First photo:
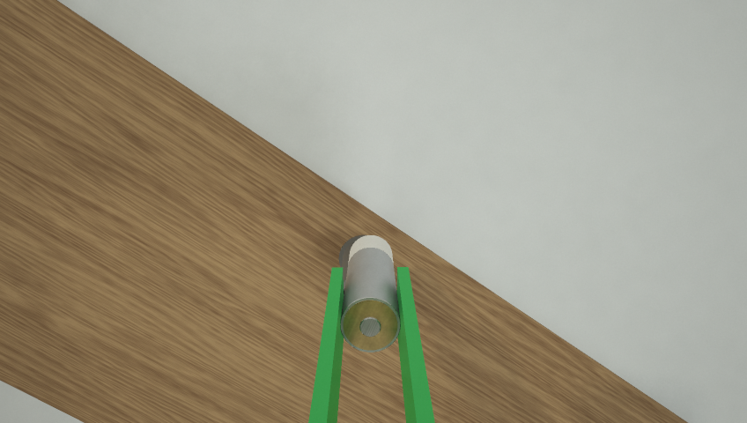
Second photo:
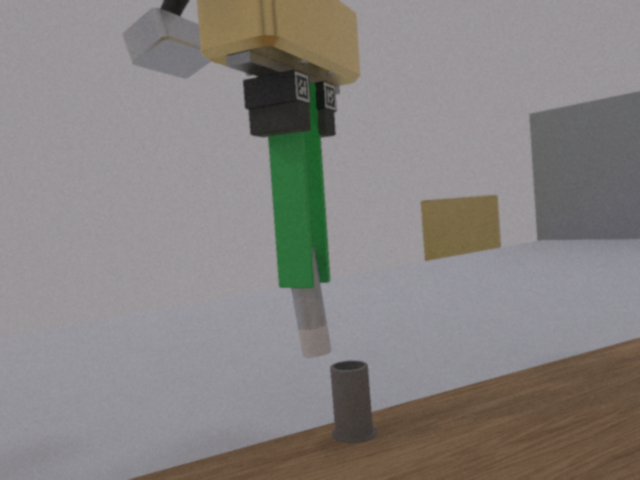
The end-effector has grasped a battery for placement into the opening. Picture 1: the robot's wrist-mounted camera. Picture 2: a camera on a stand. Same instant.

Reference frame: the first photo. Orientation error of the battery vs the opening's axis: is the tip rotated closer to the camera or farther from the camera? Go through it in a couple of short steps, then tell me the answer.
If it were straight, the battery would be seen about 24° from end-on
It's seen about 19° from end-on
Its tail end leans 24 - 19 = 5° closer to the camera, so its tip points farther from the camera
=> farther
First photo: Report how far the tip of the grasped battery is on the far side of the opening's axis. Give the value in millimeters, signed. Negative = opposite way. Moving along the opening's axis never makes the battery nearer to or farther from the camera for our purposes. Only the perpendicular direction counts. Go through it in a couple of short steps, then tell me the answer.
The first photo: tip at (370, 255), opening at (363, 296)
The second photo: tip at (317, 353), opening at (348, 365)
Let g be the gap along the axis, d the offset away from the first photo's camera, and s the offset to the right in the first photo
s ≈ 3.3 mm
In the first photo it looks -17.4 mm out along the axis: 0.48 g + 0.87 d - 0.01 s = -17.4
In the second photo it looks 8.4 mm out along the axis: 0.96 g - 0.12 d + 0.25 s = 8.4
Solving: g = 5.0 mm, d = -22.7 mm
=> -22.7
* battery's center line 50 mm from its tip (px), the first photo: (370, 304)
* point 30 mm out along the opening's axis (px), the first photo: (362, 333)
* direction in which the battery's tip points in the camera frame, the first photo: [0.02, -0.24, 0.97]
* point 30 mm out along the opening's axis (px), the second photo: (344, 315)
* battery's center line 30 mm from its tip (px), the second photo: (309, 305)
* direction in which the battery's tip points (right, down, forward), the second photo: [0.17, 0.99, 0.01]
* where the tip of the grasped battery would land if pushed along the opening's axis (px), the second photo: (317, 361)
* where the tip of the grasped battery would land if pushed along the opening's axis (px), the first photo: (370, 250)
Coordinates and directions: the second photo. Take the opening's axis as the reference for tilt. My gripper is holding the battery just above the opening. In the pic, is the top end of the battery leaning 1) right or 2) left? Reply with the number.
2
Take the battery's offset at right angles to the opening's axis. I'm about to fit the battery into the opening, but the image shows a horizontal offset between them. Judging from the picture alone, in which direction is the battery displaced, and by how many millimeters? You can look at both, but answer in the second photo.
Left, 18.5 mm.
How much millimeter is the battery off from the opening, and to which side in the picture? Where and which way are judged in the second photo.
18.5 mm to the left
